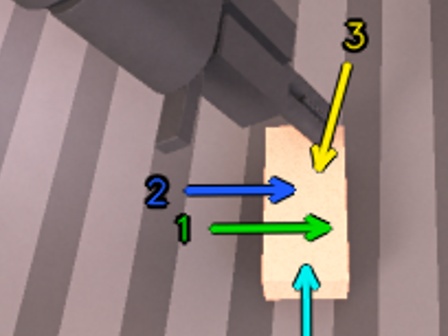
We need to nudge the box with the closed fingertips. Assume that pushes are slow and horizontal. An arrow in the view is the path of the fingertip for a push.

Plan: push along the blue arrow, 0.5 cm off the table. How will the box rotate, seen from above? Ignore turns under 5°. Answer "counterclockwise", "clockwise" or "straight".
clockwise
